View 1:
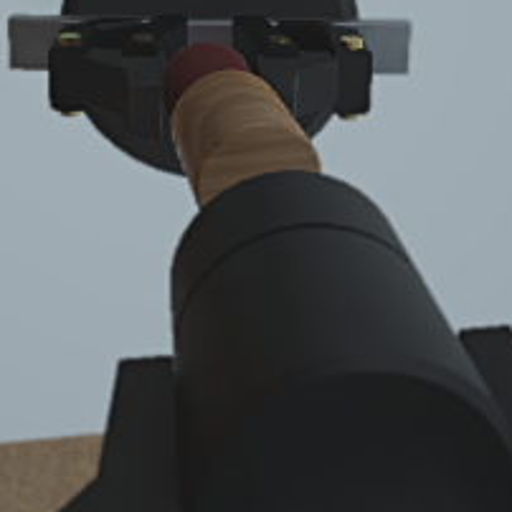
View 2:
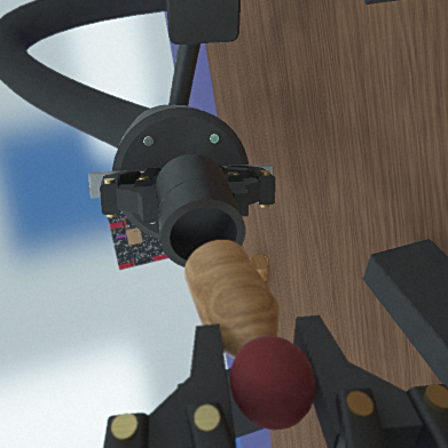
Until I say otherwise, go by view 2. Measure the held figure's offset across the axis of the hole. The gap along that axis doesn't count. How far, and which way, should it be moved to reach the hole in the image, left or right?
1.4 mm left

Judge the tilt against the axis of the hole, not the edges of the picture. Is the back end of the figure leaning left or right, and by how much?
Right, 7.4°

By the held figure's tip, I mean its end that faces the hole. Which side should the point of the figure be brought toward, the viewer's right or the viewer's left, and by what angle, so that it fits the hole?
The viewer's right, 7.4°

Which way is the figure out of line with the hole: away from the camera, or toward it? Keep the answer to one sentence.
It is out of line toward the camera.
